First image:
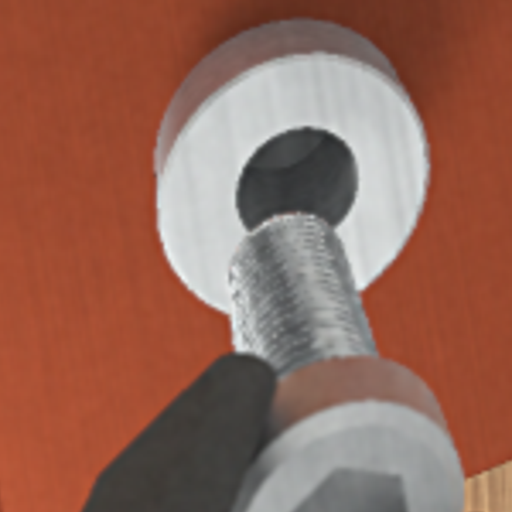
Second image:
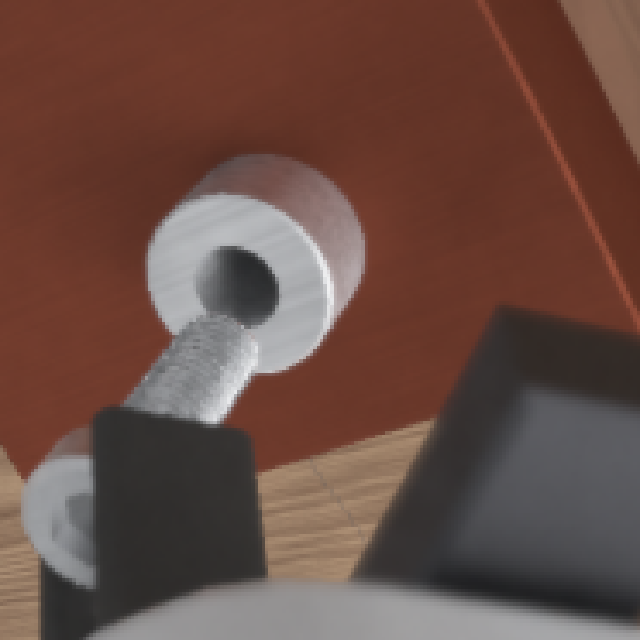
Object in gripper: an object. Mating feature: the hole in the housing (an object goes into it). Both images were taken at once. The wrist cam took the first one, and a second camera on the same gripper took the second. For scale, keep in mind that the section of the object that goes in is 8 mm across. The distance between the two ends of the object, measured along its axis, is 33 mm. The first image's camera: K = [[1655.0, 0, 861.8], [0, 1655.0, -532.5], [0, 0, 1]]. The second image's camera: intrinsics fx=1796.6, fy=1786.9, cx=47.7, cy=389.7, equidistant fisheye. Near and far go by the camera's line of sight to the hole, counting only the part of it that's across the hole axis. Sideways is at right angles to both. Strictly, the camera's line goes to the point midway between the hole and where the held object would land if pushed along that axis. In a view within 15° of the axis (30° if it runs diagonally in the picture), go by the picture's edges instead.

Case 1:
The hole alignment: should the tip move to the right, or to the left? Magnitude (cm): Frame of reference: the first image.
Right, 0.21 cm

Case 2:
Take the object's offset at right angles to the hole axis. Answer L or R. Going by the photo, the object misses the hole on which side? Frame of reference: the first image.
L

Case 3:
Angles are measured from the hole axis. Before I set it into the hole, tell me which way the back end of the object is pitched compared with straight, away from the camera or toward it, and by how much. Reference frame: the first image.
Away from the camera by 3°

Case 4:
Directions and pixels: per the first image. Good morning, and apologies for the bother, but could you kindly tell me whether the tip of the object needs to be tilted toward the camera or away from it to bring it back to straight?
Away

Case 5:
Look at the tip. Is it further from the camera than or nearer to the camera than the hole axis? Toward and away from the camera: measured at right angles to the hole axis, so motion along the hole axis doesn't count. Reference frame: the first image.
Further

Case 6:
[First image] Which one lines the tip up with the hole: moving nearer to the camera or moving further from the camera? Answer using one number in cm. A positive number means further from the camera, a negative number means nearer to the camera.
-0.12
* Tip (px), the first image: (286, 268)
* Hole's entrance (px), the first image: (298, 187)
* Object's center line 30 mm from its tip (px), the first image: (340, 503)
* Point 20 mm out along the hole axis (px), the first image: (327, 289)
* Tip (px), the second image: (219, 349)
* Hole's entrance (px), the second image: (236, 287)
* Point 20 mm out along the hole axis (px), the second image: (160, 381)
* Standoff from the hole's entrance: 1.08 cm
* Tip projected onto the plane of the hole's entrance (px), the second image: (257, 300)
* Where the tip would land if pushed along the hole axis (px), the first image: (273, 214)

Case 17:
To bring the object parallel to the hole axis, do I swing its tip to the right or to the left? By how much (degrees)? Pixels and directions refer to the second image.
Right, 1 deg
